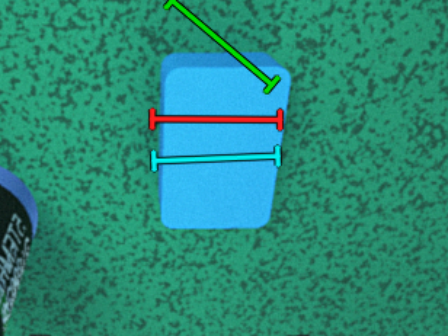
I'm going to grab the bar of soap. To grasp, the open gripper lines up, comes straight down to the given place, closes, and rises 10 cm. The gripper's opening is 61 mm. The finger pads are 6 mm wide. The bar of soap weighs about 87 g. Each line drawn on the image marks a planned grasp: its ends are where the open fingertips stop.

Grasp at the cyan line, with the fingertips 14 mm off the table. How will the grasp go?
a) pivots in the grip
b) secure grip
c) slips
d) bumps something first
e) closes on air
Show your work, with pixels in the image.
Open fingertips: (153, 160) and (277, 155)
Way in: clear.
The fingers overlap it by 11 mm from their tips.
Width at the pads: 53 mm
Once gripped, the pads press on it head-on.
Weight: about 87 g
Center of mass: (216, 143), 8 mm horizontally from the middle of where it's gripped
The pads can hold that.
Answer: b
